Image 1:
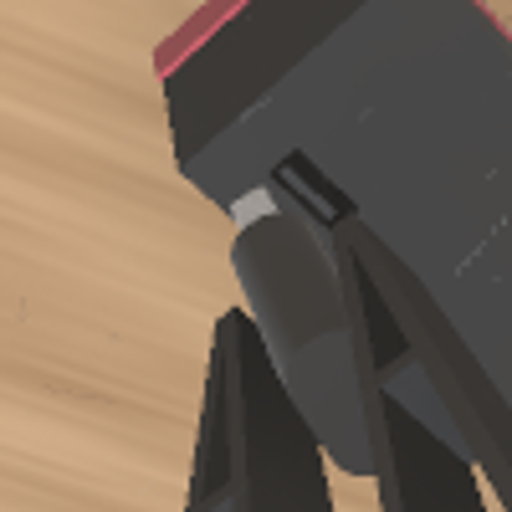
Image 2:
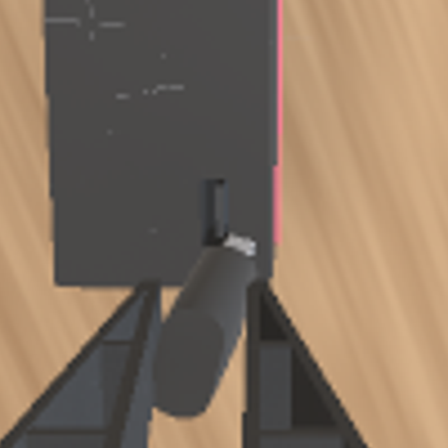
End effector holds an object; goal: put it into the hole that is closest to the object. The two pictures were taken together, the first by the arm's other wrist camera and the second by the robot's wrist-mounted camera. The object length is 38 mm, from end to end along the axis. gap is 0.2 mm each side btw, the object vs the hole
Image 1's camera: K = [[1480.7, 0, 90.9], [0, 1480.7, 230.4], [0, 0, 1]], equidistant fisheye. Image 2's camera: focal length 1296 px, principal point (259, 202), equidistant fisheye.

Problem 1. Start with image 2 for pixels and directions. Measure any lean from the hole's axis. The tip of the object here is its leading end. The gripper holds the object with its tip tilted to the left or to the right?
The tip is tilted to the right.
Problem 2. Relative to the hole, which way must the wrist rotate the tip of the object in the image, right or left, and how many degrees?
Left, 6.0 degrees
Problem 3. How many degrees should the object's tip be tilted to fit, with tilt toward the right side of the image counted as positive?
-6.0°
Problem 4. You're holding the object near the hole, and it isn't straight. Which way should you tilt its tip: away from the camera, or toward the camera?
away
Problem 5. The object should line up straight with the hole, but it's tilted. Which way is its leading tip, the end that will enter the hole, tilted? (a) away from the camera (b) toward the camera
b
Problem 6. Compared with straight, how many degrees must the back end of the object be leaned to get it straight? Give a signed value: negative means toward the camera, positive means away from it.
-1.9°
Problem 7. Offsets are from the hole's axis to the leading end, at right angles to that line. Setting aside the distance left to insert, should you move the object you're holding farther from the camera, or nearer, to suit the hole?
Nearer
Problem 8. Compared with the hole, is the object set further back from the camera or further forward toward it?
Further back
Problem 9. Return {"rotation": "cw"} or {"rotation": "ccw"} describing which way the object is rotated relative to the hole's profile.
{"rotation": "cw"}
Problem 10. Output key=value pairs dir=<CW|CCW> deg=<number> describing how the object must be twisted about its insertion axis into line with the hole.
dir=CCW deg=13.8
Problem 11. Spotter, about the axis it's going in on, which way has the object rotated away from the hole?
Clockwise
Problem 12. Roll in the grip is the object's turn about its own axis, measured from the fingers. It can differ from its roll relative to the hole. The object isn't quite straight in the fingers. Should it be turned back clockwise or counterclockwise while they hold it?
It should be turned back counterclockwise, 13.7 degrees.
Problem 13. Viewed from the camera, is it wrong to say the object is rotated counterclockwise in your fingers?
Yes
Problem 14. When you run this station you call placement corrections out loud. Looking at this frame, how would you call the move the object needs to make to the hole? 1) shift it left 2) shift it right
1
